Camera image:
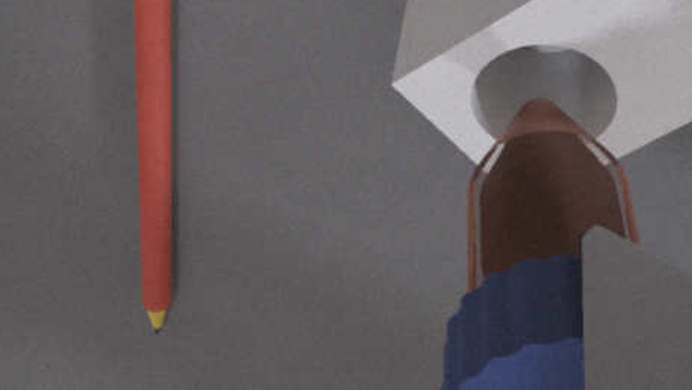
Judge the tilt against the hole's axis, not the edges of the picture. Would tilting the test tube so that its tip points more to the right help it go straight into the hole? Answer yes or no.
yes
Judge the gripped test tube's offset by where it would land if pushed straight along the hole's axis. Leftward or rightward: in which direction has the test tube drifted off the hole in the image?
Leftward
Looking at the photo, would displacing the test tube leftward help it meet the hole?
No
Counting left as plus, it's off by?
0.7 mm
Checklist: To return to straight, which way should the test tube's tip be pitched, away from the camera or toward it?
The tip should be pitched 7° toward the camera.
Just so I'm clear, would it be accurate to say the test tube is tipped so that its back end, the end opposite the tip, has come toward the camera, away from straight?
Yes
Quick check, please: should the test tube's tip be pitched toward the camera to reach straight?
Yes
